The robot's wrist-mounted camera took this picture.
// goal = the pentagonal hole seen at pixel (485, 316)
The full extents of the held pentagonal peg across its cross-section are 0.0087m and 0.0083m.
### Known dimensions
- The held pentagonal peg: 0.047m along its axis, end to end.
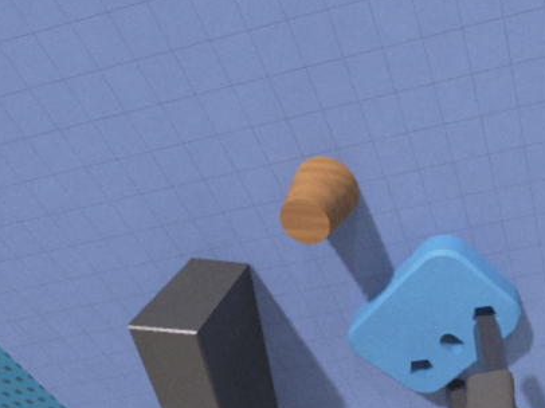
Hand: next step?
Tilt the held pentagonal peg's rear end 6° left, pivoting on its leading end. Turn it 6° counterclockwise, as seen from its rear end. Move the held pentagonal peg 0.98 cm farther from the camera. Then slide it straight in.
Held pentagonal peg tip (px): x=486, y=325
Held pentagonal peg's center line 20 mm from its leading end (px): x=493, y=367
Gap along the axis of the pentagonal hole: 1.90 cm
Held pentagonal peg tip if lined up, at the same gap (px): x=485, y=349
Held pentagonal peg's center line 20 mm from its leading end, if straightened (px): x=486, y=366
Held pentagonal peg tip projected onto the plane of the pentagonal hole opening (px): x=485, y=293
